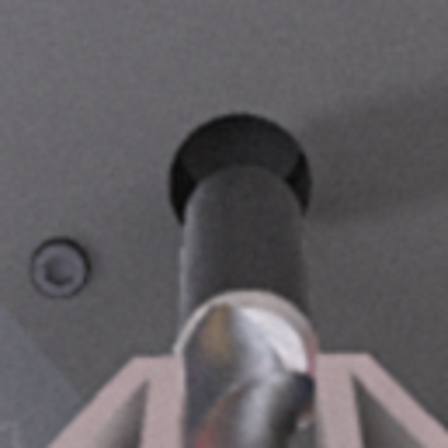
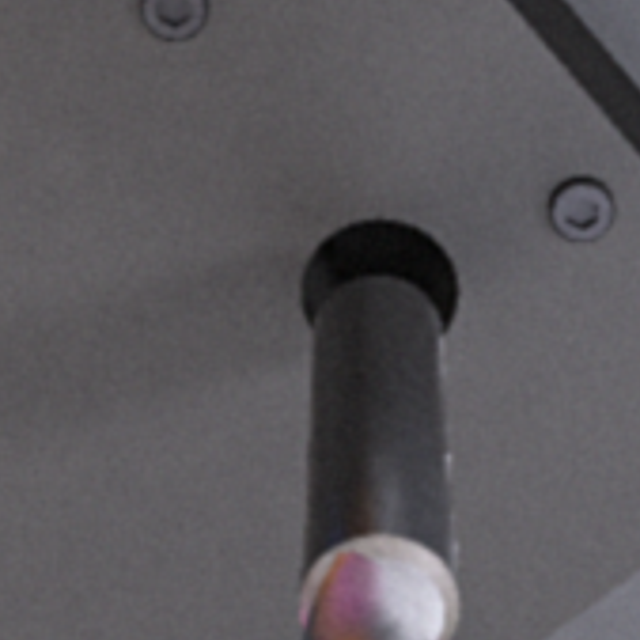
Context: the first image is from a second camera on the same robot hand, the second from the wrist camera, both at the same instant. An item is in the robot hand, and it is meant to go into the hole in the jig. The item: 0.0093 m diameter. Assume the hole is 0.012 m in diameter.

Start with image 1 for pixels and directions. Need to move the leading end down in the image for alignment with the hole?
no
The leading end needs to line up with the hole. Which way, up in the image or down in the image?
up
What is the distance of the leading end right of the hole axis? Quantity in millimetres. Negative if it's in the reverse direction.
+0.3
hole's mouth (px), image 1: (239, 184)
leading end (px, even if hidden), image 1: (243, 221)
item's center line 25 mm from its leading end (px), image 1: (246, 299)
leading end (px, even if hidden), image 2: (377, 331)
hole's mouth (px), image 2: (379, 293)
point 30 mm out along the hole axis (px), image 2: (383, 466)
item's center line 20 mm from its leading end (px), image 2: (378, 450)
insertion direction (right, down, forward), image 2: [-0.01, -0.33, 0.94]
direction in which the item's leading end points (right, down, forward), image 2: [-0.01, -0.33, 0.94]
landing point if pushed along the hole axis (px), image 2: (376, 281)
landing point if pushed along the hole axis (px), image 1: (243, 195)
